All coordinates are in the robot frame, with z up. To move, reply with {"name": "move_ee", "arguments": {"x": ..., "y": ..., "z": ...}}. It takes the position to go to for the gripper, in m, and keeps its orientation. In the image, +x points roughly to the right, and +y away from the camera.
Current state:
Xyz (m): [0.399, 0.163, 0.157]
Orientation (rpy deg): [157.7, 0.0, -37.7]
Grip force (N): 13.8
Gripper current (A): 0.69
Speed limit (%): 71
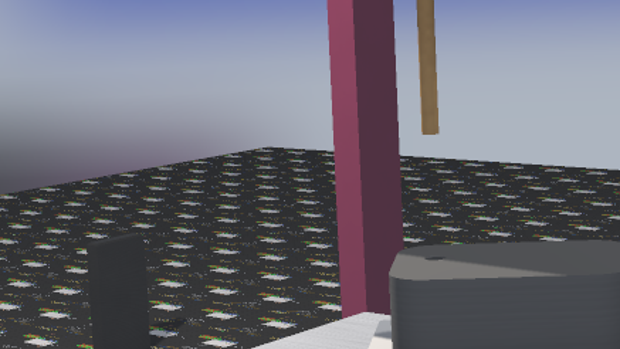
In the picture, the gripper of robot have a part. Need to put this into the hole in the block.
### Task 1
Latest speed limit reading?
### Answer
71%
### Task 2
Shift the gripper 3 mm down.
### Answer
{"name": "move_ee", "arguments": {"x": 0.399, "y": 0.163, "z": 0.154}}
